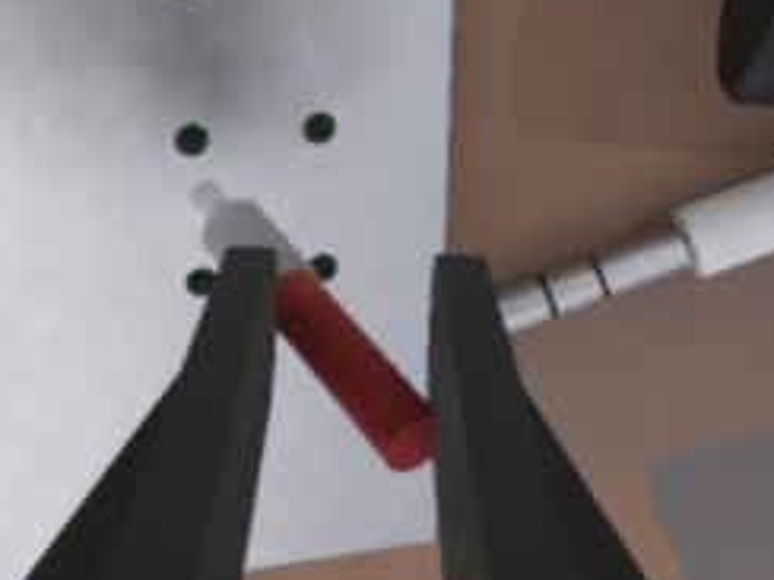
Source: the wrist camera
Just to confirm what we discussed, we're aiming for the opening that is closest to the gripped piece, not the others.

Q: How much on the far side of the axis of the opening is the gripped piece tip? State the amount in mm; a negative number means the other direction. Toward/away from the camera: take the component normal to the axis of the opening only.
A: 1.9

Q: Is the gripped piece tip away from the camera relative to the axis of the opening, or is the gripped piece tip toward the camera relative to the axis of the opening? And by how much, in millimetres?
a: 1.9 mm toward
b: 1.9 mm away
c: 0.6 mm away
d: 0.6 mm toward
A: b

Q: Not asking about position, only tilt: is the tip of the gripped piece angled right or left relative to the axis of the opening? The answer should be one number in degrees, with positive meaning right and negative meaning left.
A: -15.4

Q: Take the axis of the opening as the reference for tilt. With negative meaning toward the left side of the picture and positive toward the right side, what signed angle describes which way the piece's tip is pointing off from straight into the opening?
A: -15.4°

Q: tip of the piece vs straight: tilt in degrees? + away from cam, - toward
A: -13.3°
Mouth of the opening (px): (192, 140)
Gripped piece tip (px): (203, 194)
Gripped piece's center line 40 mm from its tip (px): (391, 415)
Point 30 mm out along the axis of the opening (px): (225, 251)
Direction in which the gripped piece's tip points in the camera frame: [-0.49, -0.52, 0.70]
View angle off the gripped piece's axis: 41.0°
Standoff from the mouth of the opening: 11.6 mm
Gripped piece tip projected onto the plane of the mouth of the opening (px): (192, 155)
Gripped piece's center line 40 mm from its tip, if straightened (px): (260, 387)
